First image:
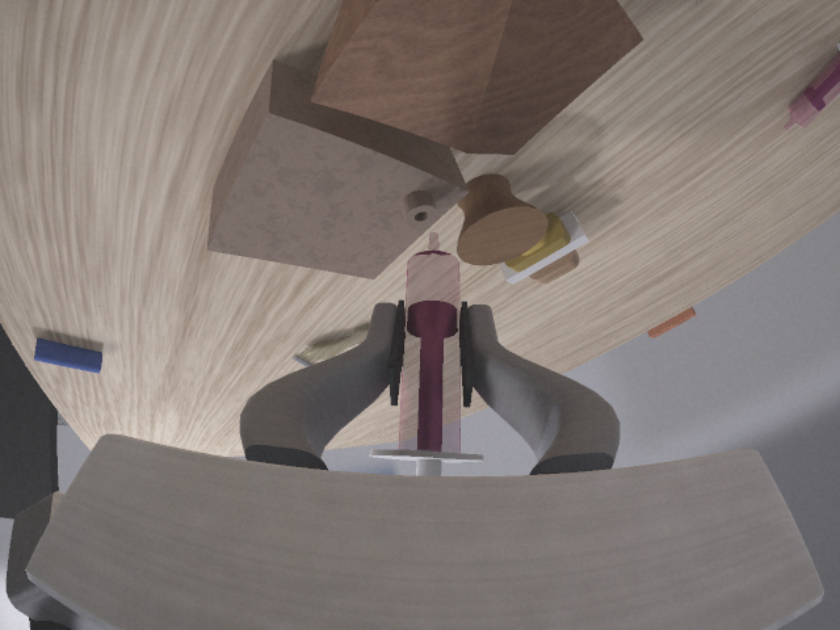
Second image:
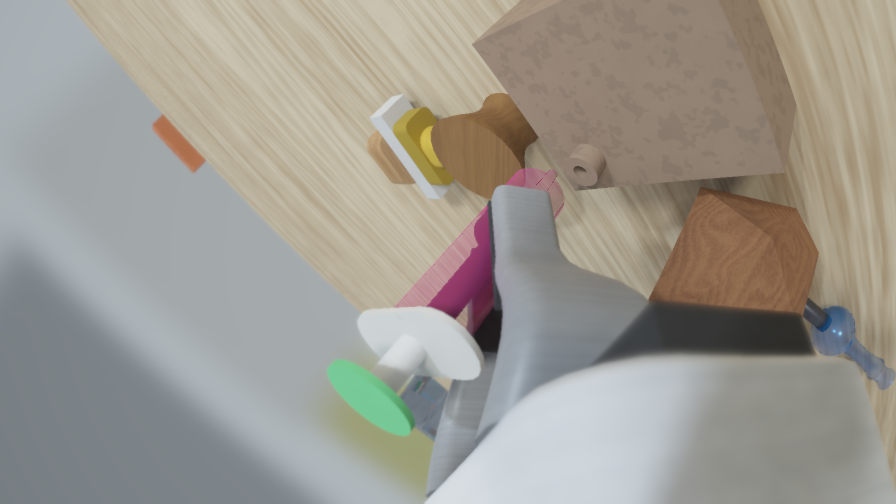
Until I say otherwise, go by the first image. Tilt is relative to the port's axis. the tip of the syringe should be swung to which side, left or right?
left

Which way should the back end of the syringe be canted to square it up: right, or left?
It should be canted right.

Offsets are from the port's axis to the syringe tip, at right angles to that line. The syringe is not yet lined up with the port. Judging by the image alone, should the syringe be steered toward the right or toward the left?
Toward the left

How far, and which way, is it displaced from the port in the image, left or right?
2.0 mm right

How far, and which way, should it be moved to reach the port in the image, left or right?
2.0 mm left

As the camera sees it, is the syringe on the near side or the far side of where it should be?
the far side
